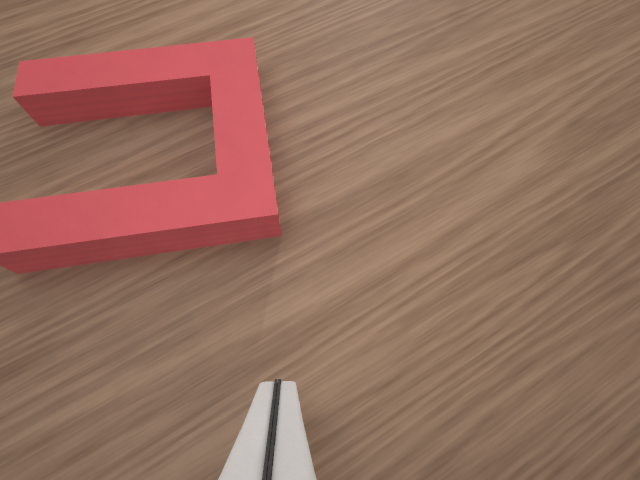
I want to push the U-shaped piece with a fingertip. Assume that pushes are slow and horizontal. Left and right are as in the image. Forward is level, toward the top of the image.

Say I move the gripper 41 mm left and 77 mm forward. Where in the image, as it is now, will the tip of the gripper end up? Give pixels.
(177, 170)

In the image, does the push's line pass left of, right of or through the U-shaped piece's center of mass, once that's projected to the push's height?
Through it

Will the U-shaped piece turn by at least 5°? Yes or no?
No
